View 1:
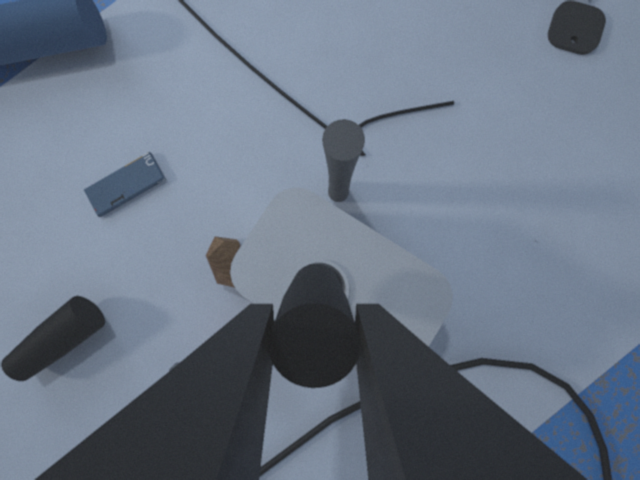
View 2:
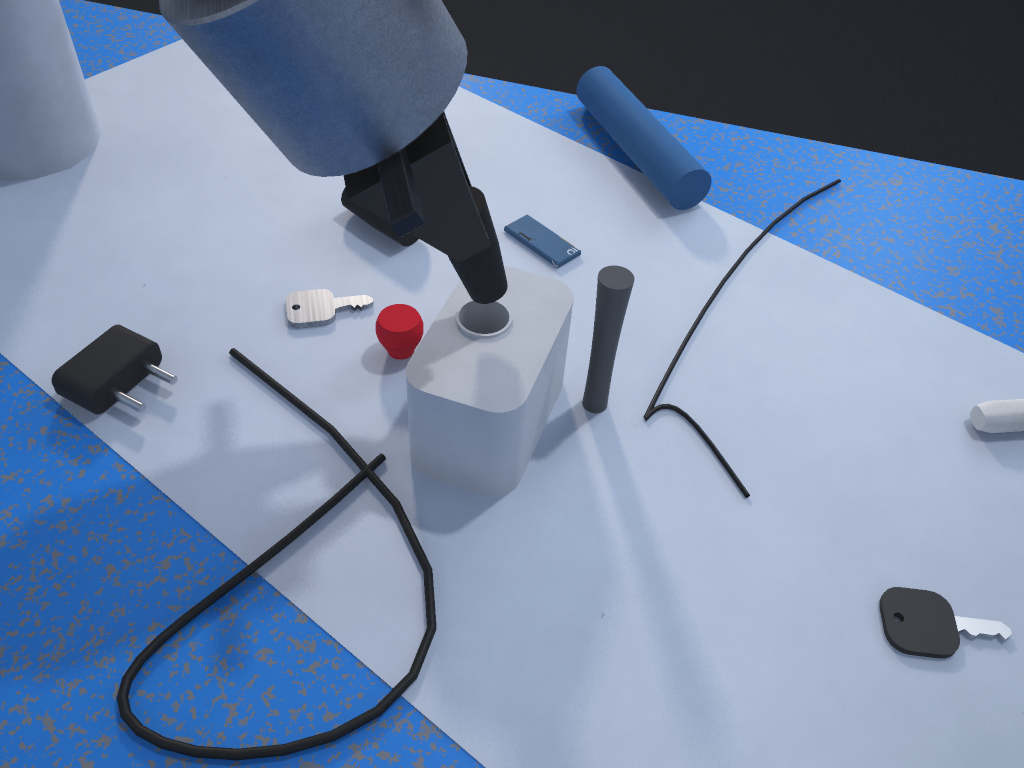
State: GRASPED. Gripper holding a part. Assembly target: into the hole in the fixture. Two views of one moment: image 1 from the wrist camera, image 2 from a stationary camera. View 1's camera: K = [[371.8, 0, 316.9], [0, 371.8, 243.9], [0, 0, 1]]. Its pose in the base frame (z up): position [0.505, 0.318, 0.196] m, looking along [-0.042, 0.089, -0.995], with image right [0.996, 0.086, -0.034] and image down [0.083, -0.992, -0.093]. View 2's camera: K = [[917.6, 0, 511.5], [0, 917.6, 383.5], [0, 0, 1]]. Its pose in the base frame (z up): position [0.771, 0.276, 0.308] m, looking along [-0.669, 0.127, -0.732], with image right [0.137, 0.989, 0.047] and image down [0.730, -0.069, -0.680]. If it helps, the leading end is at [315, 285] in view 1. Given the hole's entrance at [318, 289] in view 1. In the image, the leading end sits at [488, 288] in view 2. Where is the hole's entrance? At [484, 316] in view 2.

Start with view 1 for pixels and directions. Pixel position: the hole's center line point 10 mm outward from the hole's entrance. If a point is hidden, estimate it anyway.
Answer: [318, 290]
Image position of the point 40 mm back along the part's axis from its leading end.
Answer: [314, 337]
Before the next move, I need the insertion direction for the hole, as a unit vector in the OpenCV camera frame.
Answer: [0.03, 0.09, 1.00]
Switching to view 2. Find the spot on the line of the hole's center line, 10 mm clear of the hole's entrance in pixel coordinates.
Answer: [484, 297]
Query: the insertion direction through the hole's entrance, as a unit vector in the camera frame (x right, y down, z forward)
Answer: [-0.05, 0.68, 0.73]
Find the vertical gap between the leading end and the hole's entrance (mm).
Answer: 13.7 mm
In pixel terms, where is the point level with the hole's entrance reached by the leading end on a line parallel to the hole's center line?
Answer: [487, 314]
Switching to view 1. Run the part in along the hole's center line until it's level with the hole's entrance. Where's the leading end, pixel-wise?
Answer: [316, 285]
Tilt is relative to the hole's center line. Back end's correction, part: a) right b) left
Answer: b
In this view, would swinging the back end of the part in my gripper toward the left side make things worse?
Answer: No
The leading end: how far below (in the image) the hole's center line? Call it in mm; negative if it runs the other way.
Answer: -1.6
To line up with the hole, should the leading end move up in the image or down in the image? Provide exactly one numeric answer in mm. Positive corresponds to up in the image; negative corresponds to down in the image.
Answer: -1.6
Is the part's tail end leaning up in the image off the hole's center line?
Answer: No
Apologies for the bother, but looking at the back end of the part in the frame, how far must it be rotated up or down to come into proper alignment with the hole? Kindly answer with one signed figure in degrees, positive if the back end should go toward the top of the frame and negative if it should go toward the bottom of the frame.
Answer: +17°
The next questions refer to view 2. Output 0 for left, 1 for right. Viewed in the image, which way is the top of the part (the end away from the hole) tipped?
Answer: 0
